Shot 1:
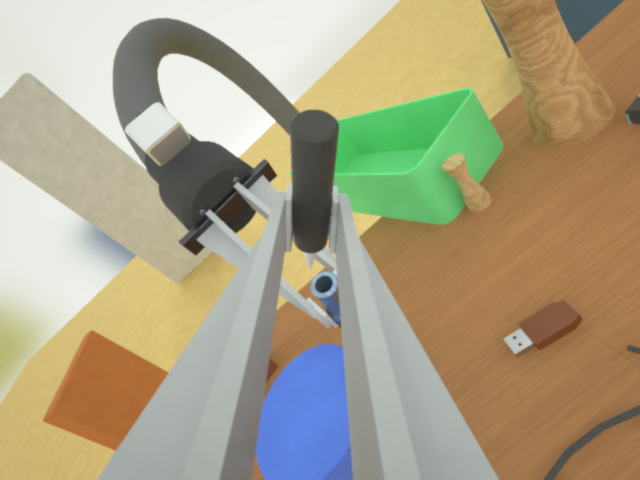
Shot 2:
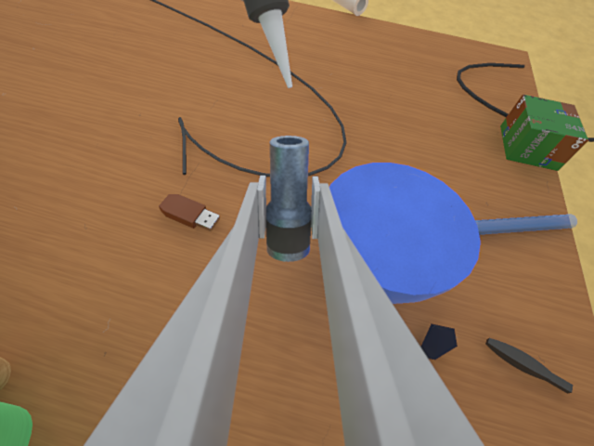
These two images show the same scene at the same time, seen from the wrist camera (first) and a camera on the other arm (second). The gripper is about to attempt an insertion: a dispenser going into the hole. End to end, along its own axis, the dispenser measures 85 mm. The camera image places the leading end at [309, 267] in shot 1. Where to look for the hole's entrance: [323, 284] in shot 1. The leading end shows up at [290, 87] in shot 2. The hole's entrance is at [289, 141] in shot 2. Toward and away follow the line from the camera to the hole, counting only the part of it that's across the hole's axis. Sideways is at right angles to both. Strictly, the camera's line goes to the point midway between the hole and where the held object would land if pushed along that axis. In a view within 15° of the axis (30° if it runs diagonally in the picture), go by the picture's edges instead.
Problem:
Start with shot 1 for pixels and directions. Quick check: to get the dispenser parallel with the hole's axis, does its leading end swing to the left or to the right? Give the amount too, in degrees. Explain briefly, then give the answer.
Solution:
Leading end at [309, 267]
50 mm back along its center line: [312, 200]
If it were straight, that would be at [259, 208]
The difference has a component of 44.5 px to the right
At about 2.7 px/mm, that's 44.5 / 2.7 = 16.5 mm
Its tail end leans asin(16.5 / 50) = 19° that way, so its leading end points to the left
Answer: 19° right
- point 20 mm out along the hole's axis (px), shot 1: [309, 266]
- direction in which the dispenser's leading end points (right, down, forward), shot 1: [-0.04, 0.56, 0.82]
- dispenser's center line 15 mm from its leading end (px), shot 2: [277, 42]
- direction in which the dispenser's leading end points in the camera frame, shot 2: [0.28, 0.93, 0.24]
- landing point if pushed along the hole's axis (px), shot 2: [289, 141]
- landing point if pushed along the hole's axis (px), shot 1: [323, 284]
